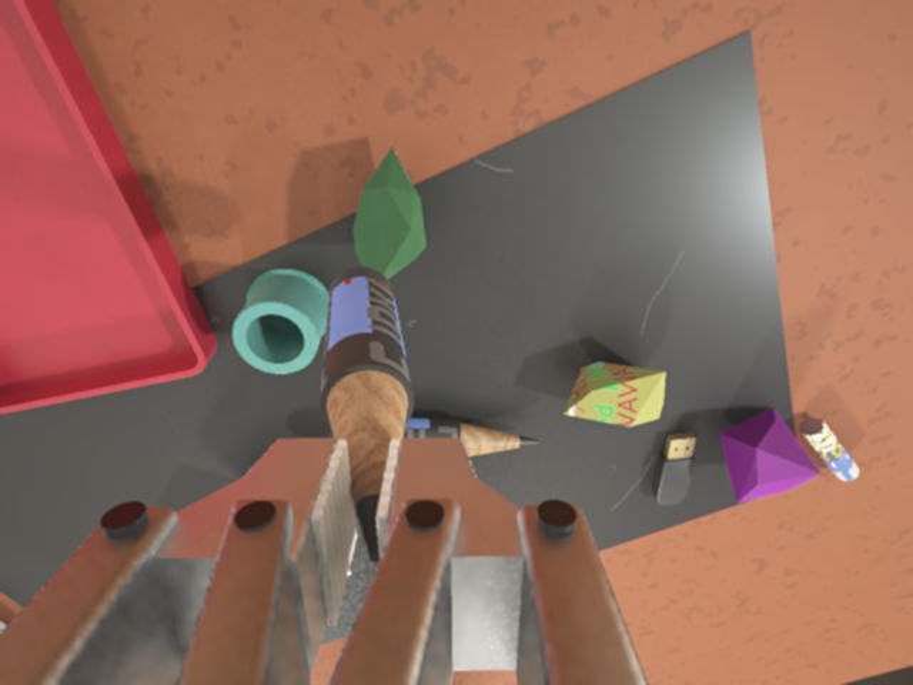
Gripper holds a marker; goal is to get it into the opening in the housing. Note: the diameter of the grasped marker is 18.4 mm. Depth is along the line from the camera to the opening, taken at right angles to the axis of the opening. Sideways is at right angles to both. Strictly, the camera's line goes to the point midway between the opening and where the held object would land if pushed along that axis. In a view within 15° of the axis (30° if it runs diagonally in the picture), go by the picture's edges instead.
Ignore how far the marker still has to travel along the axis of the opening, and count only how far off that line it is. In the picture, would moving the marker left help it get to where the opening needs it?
Yes

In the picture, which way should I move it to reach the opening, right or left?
left

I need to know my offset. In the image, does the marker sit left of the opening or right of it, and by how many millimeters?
Right of it, 20.2 mm

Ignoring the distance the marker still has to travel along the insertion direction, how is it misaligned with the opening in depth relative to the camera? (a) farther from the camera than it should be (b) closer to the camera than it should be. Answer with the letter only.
b

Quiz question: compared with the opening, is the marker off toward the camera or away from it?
Toward it

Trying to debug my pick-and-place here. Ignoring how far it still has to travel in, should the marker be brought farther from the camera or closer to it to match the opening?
Farther

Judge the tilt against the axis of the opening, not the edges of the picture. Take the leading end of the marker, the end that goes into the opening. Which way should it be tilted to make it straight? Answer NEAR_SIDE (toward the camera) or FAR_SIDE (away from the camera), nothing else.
NEAR_SIDE

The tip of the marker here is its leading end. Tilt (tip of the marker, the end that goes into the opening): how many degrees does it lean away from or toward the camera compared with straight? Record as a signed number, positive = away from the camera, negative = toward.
4°

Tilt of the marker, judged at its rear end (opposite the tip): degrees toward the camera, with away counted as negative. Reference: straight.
4°

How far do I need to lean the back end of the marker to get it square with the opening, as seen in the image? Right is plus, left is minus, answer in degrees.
-5°
